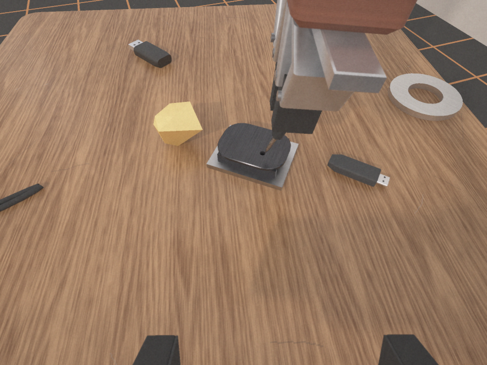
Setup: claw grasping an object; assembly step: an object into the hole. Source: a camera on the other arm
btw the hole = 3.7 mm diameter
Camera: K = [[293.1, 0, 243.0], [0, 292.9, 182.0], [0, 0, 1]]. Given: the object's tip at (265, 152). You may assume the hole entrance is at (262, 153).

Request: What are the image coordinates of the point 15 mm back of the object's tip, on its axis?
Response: (276, 135)
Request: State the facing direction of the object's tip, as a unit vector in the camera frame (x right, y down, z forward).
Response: [-0.41, 0.62, 0.67]
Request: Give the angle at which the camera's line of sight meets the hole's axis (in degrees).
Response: 43°
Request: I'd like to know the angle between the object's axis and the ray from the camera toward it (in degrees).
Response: 55°
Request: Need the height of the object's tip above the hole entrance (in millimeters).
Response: 5.4 mm
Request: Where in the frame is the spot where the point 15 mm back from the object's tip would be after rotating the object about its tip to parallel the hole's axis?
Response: (266, 135)
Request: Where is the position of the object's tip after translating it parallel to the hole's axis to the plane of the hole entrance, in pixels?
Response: (264, 158)
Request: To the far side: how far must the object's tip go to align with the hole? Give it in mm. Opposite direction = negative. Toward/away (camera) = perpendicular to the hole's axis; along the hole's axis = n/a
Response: 4.4
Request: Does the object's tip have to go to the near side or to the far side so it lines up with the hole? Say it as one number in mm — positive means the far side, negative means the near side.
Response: 4.4
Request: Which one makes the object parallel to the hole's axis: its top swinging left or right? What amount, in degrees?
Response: left, 23°
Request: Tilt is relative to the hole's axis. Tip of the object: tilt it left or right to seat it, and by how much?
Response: Right by 23°
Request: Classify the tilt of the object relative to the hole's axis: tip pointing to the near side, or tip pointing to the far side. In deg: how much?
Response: near side, 9°
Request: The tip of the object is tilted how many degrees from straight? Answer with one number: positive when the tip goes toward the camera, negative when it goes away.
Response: +9°
